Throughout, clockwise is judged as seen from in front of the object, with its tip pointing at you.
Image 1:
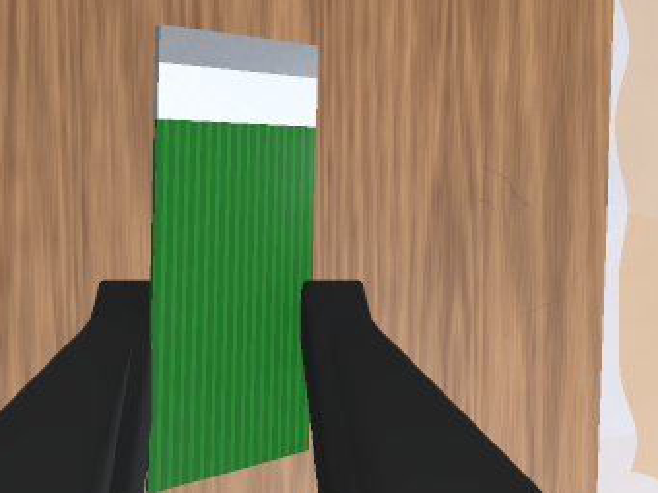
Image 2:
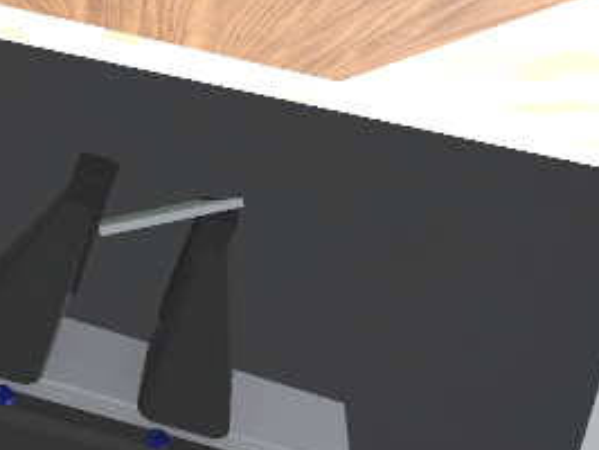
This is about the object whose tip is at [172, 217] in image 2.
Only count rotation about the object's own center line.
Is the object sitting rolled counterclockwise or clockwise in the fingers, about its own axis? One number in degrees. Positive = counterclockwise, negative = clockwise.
31
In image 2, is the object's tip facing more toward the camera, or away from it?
Toward
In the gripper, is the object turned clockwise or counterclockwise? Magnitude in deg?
Counterclockwise, 31°
